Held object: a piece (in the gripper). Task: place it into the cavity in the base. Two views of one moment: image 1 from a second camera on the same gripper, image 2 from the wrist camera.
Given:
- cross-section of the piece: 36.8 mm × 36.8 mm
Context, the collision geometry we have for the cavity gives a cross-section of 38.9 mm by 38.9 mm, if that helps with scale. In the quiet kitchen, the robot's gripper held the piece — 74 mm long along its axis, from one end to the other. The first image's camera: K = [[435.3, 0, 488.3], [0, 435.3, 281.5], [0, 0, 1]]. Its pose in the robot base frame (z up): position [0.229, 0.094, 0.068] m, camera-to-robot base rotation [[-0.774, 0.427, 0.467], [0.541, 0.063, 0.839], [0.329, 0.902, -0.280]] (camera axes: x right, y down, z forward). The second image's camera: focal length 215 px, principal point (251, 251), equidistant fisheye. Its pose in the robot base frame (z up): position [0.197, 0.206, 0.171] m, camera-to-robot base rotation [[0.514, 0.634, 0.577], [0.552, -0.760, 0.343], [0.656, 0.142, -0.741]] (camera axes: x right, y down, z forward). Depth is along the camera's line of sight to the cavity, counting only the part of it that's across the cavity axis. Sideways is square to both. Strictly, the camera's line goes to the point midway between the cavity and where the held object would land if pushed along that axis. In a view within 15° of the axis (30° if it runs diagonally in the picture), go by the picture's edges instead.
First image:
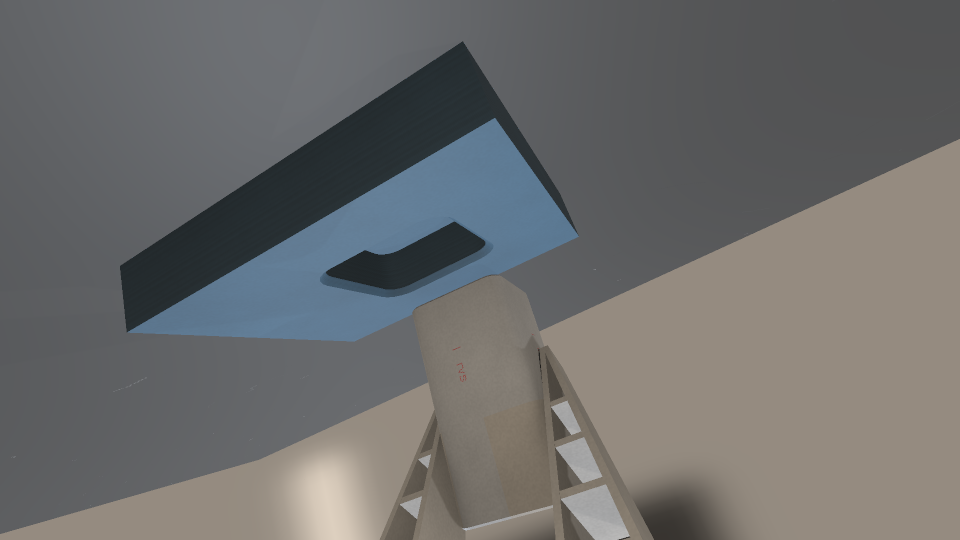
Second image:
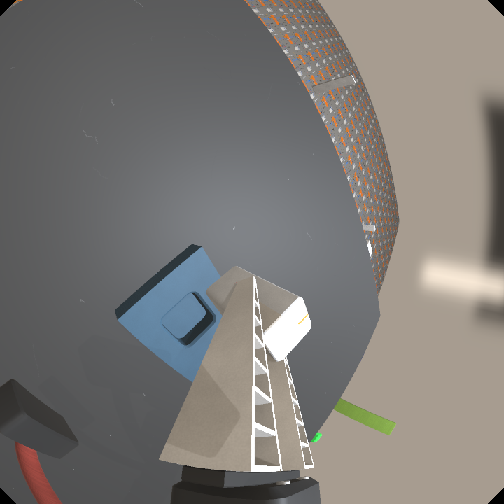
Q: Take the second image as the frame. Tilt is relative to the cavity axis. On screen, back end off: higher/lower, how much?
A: Lower, 6°
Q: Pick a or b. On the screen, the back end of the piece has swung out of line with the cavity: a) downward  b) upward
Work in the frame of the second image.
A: a
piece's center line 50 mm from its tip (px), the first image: (509, 432)
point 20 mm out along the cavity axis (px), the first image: (433, 325)
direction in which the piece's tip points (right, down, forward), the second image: [-0.59, -0.22, 0.78]
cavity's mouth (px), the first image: (413, 263)
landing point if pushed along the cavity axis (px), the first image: (466, 286)
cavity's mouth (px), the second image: (189, 321)
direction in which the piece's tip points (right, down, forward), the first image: [-0.28, -0.89, 0.37]
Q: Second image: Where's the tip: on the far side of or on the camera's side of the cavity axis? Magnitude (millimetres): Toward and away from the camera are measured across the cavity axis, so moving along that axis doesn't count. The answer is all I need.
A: far side, 13.5 mm
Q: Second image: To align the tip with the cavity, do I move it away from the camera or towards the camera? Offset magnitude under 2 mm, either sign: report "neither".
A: towards
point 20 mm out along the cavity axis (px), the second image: (201, 331)
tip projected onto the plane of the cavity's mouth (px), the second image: (225, 289)
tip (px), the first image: (471, 302)
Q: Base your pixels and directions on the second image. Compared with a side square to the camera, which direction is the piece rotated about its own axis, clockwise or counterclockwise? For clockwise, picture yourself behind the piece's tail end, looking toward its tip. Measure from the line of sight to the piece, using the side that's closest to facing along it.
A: clockwise
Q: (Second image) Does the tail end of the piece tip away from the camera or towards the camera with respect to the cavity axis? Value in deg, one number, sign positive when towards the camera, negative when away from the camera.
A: 1
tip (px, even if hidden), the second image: (230, 291)
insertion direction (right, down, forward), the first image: [-0.33, -0.90, 0.28]
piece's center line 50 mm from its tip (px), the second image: (266, 316)
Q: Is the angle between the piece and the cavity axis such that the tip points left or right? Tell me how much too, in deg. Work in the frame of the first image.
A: right, 3°
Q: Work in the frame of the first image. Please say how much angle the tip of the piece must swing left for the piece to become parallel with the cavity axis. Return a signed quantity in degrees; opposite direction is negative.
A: 3
